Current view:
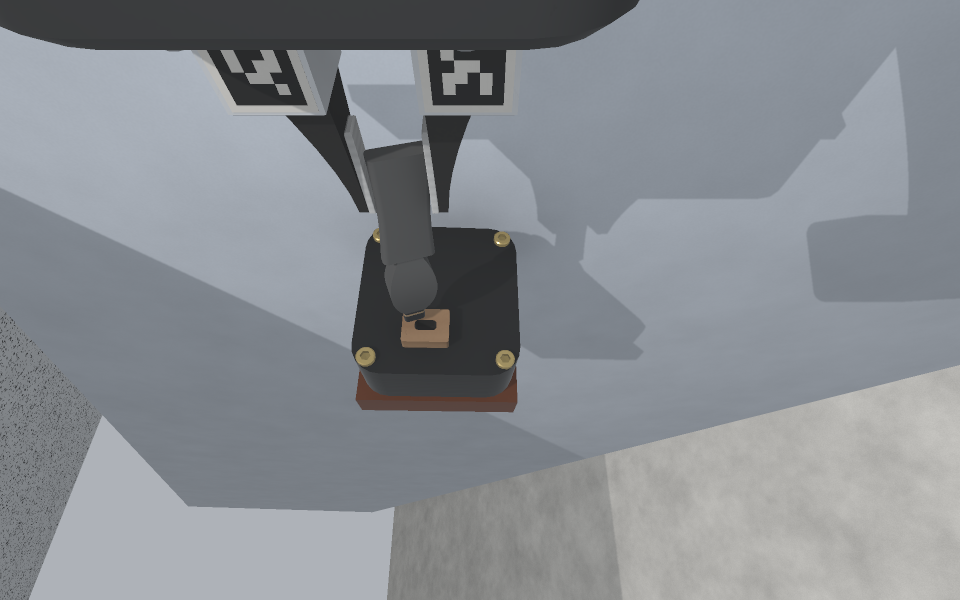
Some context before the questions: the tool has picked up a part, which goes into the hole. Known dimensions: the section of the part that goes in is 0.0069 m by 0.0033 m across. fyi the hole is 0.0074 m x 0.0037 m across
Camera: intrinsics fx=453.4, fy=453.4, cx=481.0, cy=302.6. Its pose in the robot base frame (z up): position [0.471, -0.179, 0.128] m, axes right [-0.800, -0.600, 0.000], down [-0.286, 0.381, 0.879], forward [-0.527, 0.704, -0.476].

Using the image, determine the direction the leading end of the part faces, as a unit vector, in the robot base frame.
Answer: [-0.54, 0.83, 0.15]
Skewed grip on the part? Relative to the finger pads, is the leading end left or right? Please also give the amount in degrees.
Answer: 3° left
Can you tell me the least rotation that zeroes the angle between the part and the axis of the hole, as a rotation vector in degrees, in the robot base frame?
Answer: [-7, -5, 0]
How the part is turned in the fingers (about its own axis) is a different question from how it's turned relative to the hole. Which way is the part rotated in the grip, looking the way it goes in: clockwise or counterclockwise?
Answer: counterclockwise
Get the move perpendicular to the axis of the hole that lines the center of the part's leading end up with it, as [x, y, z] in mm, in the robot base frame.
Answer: [-3.0, -2.0, 1.5]
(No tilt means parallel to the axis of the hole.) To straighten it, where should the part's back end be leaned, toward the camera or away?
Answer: It should be leaned toward the camera.
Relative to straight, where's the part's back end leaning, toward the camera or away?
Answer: It's leaning away from the camera.
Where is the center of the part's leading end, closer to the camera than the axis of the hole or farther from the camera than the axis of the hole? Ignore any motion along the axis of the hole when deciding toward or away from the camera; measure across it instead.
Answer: farther
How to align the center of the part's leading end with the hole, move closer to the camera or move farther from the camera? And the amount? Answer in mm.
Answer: 2.2 mm closer
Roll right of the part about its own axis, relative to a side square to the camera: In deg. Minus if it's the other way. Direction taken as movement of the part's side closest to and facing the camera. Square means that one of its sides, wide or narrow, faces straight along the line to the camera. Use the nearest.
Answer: 11
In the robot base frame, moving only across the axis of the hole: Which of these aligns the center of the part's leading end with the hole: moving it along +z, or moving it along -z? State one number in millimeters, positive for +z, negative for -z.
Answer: 1.5
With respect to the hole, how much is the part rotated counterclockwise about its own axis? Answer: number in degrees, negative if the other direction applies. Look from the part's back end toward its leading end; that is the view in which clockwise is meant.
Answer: 21
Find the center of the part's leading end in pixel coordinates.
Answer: x=414, y=316
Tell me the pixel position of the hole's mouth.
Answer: x=425, y=324
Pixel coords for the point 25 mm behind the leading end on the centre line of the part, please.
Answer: x=409, y=266
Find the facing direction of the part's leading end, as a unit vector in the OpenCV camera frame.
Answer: [-0.06, 0.60, 0.80]
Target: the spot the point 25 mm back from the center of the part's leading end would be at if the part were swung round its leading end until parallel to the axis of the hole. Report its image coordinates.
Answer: x=407, y=276
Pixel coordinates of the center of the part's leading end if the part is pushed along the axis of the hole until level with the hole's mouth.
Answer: x=415, y=320
